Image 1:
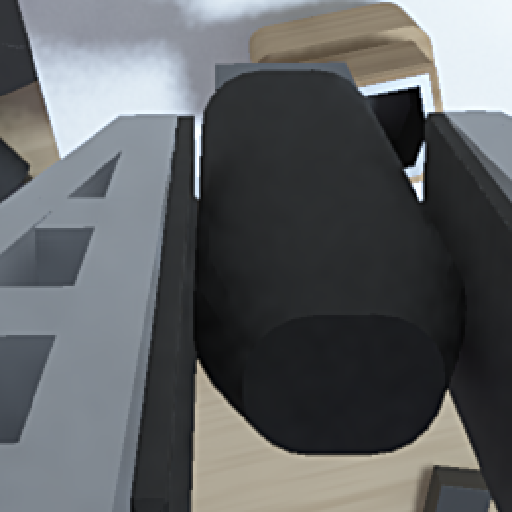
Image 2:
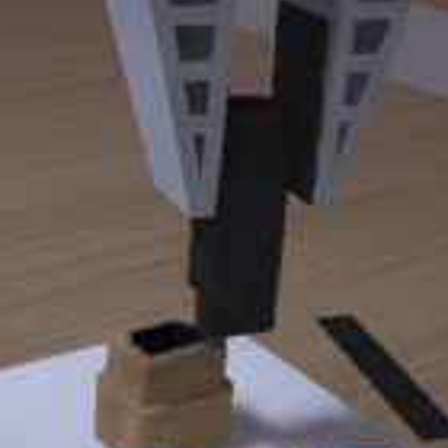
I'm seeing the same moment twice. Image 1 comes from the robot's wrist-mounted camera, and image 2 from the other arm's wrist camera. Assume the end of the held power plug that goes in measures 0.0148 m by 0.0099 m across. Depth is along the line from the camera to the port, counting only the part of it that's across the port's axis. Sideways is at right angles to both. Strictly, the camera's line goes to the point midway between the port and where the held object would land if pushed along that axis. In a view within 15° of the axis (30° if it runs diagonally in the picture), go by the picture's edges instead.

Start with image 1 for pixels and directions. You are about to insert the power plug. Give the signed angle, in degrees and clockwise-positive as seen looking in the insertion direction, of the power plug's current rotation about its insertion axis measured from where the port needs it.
+11.3°

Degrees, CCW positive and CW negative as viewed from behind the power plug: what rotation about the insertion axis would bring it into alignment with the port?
11.3°

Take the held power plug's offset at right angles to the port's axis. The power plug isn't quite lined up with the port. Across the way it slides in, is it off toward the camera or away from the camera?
toward

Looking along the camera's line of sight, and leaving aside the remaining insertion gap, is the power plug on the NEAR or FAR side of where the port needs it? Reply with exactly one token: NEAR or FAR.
NEAR

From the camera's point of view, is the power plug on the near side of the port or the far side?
The near side.

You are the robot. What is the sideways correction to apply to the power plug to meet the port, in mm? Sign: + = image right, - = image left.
+8.2 mm
